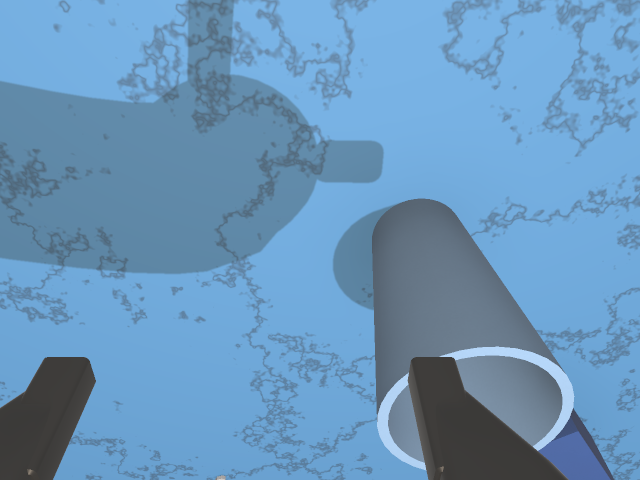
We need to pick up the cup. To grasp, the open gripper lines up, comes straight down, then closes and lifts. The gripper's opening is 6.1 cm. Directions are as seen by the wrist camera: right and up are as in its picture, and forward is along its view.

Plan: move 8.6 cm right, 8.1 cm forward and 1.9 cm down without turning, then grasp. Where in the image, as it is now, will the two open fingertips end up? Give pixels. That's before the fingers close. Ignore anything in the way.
(442, 365) and (614, 365)

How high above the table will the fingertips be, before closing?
8.5 cm

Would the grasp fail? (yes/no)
no

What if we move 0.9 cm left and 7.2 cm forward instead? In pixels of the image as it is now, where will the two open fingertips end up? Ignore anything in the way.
(161, 314) and (344, 315)

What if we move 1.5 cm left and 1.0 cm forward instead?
(45, 357) and (332, 357)

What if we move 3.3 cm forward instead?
(149, 337) and (387, 337)

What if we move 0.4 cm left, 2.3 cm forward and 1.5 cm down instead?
(120, 407) and (377, 406)

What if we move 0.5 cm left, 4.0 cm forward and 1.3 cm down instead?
(138, 379) and (363, 379)
